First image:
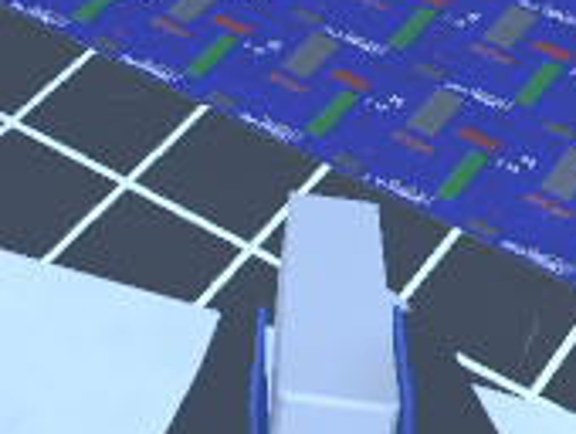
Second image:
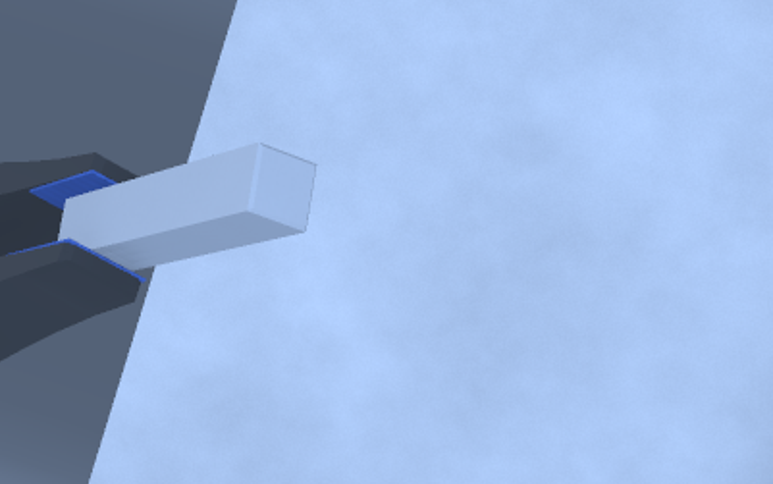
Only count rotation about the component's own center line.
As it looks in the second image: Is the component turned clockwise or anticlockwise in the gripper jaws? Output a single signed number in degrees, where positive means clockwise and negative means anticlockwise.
-8.8
